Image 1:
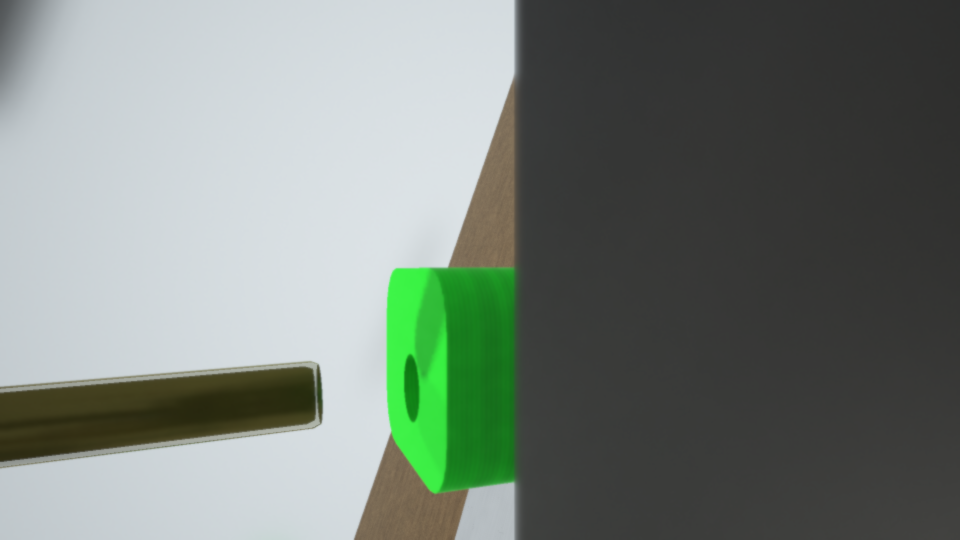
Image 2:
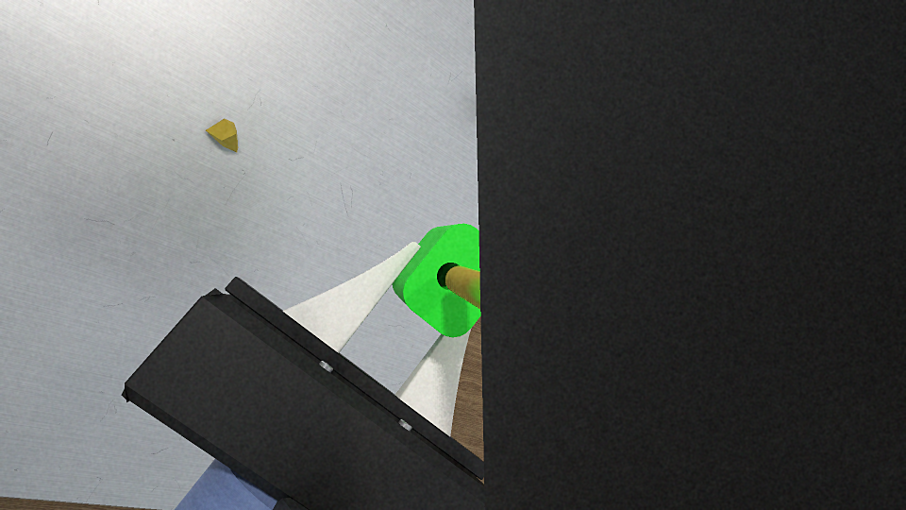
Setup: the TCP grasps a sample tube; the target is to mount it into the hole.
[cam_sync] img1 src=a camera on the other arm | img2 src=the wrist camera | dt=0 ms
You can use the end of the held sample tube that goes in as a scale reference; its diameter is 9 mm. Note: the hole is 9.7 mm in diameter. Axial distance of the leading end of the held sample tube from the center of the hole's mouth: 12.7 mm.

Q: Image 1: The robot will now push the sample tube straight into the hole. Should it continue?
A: Yes. It's lined up and straight, so guide it straight in.
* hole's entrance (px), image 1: (411, 387)
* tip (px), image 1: (319, 393)
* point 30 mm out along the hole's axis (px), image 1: (176, 405)
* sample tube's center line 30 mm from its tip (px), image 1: (51, 421)
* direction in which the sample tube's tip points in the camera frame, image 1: [0.93, -0.03, 0.37]
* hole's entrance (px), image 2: (450, 276)
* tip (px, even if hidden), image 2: (458, 279)
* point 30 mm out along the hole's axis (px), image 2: (471, 283)
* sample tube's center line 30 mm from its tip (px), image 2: (478, 288)
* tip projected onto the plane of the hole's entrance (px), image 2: (450, 276)
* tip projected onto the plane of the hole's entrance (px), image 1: (411, 386)
